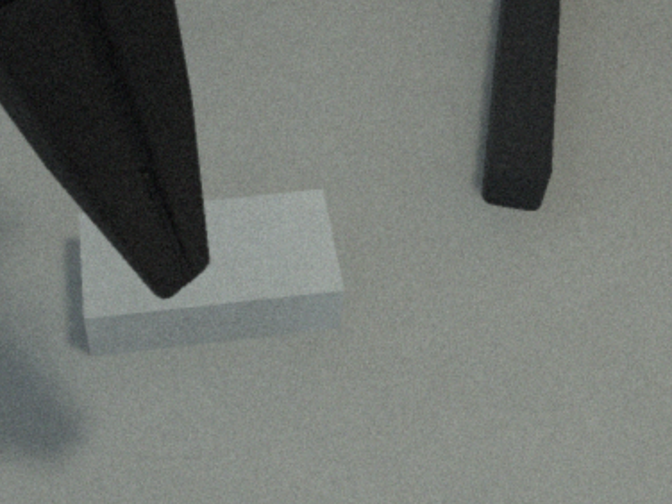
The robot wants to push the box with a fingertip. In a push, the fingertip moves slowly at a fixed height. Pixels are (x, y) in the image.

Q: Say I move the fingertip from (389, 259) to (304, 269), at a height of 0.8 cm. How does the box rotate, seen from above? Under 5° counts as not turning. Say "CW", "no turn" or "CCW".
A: no turn
